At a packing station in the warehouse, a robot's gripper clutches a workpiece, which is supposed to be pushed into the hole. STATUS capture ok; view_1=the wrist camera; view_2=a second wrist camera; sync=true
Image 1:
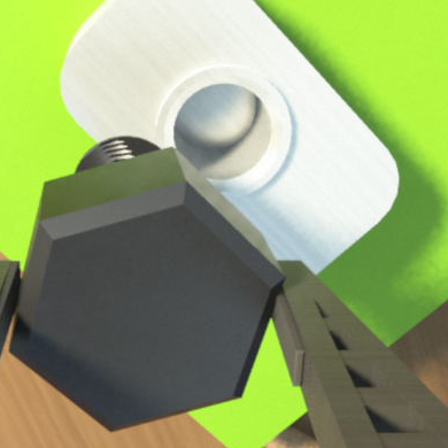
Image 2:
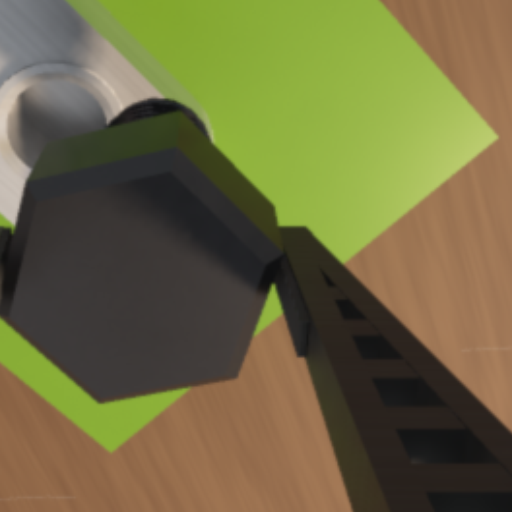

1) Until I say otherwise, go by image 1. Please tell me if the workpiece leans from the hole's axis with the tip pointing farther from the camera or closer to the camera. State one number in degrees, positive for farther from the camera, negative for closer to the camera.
-0.7
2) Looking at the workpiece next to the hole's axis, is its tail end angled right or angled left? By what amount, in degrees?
3.1° right
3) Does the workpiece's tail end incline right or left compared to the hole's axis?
Right
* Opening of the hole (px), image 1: [223, 135]
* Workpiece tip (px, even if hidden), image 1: [125, 186]
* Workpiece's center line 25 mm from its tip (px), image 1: [133, 236]
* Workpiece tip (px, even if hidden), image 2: [157, 151]
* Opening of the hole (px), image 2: [56, 132]
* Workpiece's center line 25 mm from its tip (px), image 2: [148, 203]
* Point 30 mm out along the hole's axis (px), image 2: [37, 183]
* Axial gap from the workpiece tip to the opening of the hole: 23.0 mm
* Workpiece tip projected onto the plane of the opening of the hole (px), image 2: [156, 115]
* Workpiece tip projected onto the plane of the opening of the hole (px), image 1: [125, 152]
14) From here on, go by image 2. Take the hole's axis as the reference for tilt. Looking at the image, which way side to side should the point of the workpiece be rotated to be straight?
Left
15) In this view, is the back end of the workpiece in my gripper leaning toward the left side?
Yes
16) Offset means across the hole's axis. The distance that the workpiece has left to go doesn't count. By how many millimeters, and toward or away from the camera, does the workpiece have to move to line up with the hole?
7.2 mm away from the camera.
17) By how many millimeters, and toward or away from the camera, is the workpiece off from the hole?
7.2 mm toward the camera.
